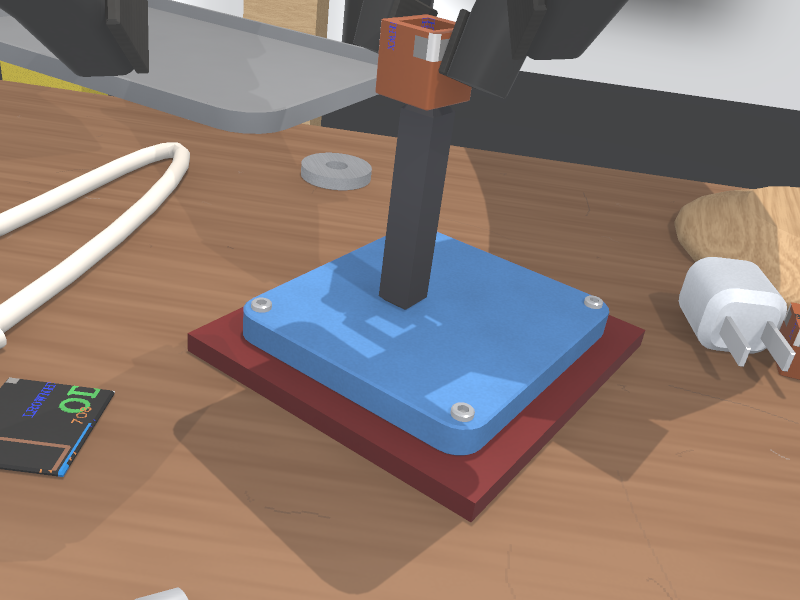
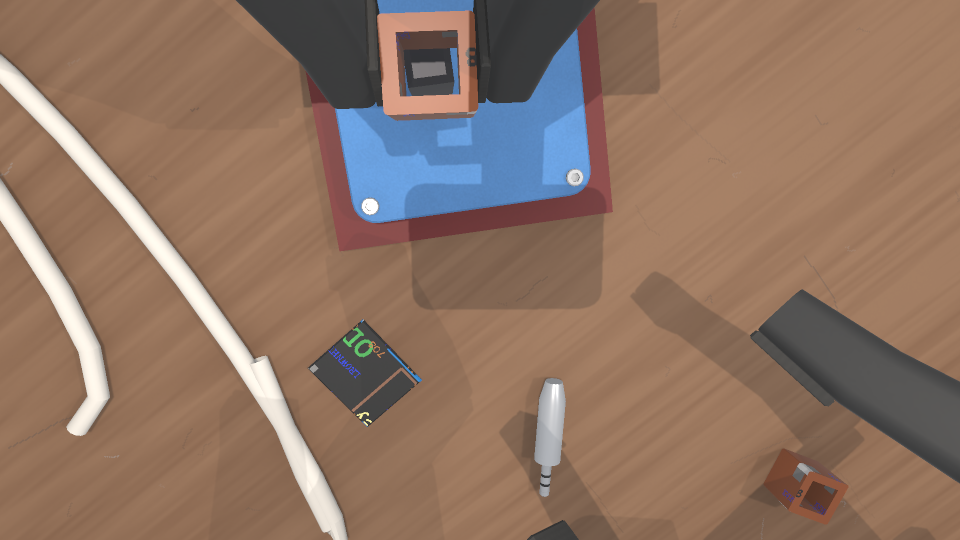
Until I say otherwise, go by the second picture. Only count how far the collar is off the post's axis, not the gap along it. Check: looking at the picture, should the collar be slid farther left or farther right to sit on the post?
Farther left

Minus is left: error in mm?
0.8 mm

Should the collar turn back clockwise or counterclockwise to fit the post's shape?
counterclockwise

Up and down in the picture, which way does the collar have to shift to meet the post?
Up

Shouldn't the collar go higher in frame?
Yes

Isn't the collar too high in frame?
No
